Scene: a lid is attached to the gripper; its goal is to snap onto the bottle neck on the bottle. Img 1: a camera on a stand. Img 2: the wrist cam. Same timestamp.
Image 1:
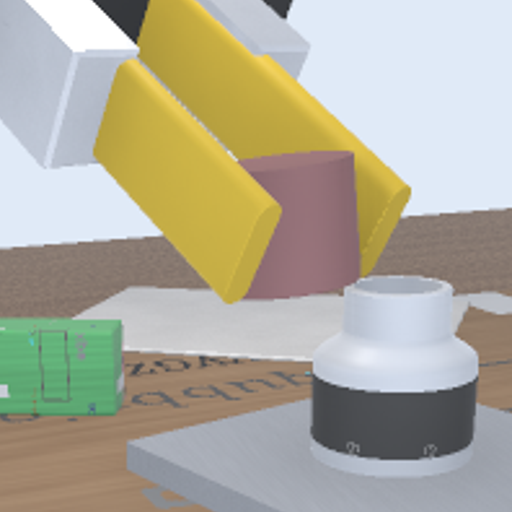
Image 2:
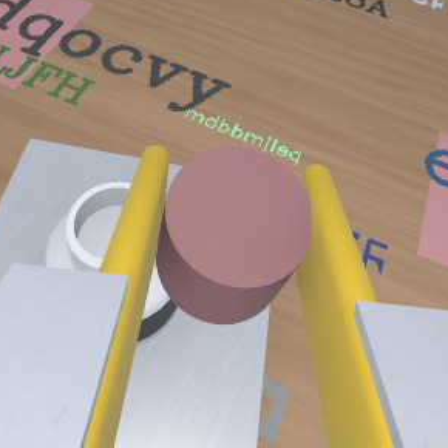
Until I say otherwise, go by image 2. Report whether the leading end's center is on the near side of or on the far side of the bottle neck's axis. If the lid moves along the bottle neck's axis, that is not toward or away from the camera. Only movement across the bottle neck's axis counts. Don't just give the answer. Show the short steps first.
Image 2: leading end at [220, 256], bottle neck at [114, 221]
Image 1: leading end at [288, 283], bottle neck at [398, 285]
Let g be the gap along the axis, d the offset away from image 2's camera, and s the offset to the right in image 2
s ≈ 25.7 mm
In image 2 it looks -11.3 mm out along the axis: 0.48 g + 0.86 d - 0.16 s = -11.3
In image 1 it looks 0.1 mm out along the axis: 0.98 g - 0.11 d - 0.15 s = 0.1
Solving: g = 2.9 mm, d = -10.0 mm
Answer: Near side

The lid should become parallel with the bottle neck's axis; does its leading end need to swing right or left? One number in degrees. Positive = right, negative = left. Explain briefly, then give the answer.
Leading end at [220, 256]
20 mm back along its center line: [236, 221]
If it were straight, that would be at [229, 214]
The difference has a component of 6.6 px right
At about 4.78 px/mm, that's 6.6 / 4.78 = 1.4 mm
Its upper end leans asin(1.4 / 20) = 4° that way, so its leading end points left
Answer: +4

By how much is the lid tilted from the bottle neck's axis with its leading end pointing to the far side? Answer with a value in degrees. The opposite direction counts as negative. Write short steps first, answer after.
Leading end at [220, 256]
20 mm back along its center line: [236, 221]
If it were straight, that would be at [229, 214]
The difference has a component of 6.1 px to the near side
At about 4.36 px/mm, that's 6.1 / 4.36 = 1.4 mm
Its upper end leans asin(1.4 / 20) = 4° that way, so its leading end points to the far side
Answer: +4
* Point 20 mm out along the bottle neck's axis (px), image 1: [402, 191]
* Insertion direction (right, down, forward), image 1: [0.02, 0.92, 0.38]
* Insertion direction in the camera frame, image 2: [-0.11, 0.67, 0.73]
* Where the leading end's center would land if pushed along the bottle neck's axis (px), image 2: [219, 262]
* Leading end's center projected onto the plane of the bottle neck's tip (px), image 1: [288, 298]
